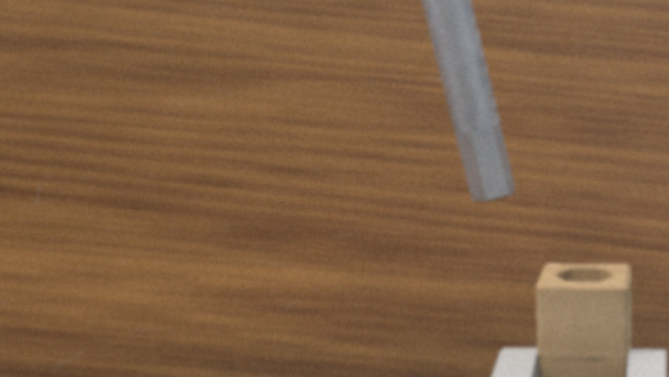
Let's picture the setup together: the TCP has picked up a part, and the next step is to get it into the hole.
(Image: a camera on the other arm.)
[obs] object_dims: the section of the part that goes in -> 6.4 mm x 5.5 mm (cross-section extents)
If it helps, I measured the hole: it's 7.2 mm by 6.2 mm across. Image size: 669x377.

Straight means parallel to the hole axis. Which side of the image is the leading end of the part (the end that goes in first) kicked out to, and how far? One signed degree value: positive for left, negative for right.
-12°
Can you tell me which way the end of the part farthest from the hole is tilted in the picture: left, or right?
Left
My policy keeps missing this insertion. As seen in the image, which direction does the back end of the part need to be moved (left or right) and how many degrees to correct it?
Right, 12 degrees
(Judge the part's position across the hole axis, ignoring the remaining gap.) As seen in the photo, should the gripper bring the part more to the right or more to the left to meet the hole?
It should bring it more to the right.
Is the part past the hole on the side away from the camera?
Yes
